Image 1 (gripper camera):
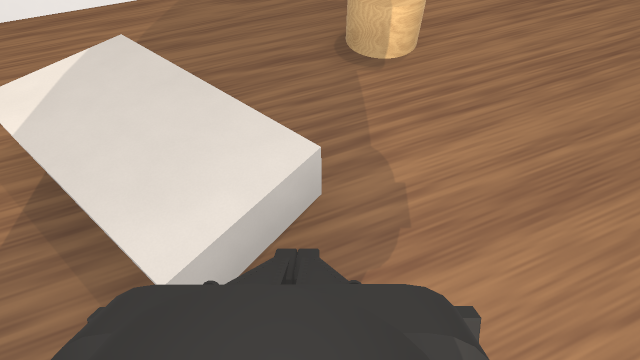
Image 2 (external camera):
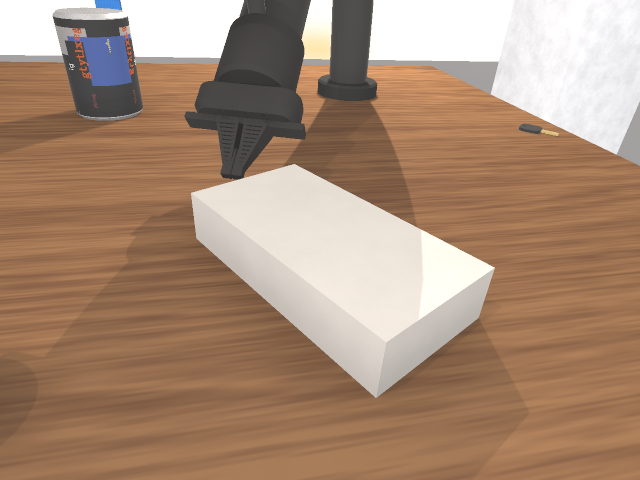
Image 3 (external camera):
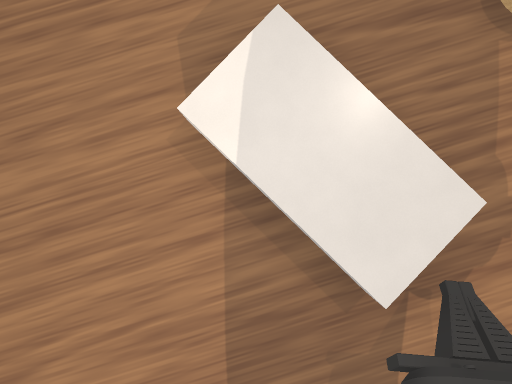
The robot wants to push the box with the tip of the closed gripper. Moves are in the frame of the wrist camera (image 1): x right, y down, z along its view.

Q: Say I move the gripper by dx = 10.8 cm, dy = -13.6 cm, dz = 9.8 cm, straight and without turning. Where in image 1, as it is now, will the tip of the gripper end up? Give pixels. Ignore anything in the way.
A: (469, 20)

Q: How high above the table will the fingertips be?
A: 3.6 cm

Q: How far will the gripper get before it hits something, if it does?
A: All the way
